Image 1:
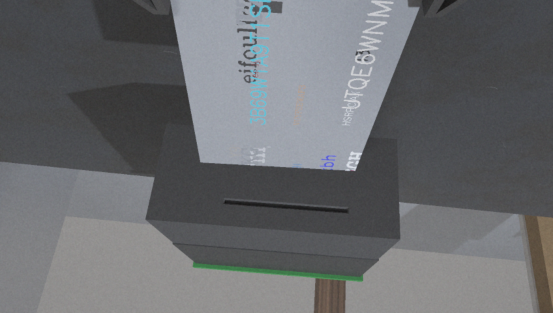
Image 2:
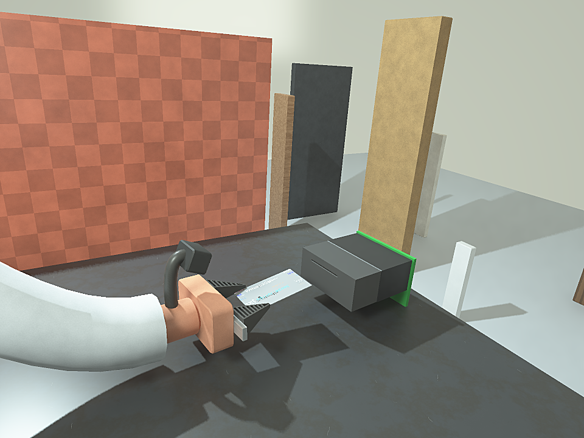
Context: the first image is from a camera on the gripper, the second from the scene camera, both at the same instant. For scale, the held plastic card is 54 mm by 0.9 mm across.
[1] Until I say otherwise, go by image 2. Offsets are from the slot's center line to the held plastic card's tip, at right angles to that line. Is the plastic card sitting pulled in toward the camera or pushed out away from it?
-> Pulled in toward the camera, 1.3 mm.

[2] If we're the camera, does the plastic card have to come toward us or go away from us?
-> away from us

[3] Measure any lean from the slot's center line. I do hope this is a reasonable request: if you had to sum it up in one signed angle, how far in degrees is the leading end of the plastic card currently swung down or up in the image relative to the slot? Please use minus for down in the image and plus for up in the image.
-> +6°

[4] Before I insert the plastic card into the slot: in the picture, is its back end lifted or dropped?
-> Dropped

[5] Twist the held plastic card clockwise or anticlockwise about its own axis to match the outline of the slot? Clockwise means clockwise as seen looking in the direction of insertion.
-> clockwise

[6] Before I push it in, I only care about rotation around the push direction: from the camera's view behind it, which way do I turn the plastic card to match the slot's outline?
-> Clockwise

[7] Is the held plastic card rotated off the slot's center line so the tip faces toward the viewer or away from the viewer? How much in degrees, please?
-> toward, 9°
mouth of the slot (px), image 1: (285, 205)
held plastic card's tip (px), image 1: (278, 165)
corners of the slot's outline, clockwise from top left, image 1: (226, 199), (345, 208), (345, 211), (226, 202)
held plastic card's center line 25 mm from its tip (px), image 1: (282, 120)
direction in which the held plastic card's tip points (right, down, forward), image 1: [-0.06, 0.56, 0.83]
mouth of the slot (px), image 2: (323, 267)
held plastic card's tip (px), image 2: (300, 276)
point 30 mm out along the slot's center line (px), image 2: (306, 273)
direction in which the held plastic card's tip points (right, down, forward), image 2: [0.84, -0.31, 0.45]
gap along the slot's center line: 42.3 mm
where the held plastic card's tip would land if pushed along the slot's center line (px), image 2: (324, 269)
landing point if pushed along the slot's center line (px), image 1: (280, 202)

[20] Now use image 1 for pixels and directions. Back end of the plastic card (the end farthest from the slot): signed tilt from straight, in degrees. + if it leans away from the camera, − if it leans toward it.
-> 10°

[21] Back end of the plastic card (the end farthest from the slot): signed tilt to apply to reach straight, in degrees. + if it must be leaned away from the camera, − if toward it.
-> -10°
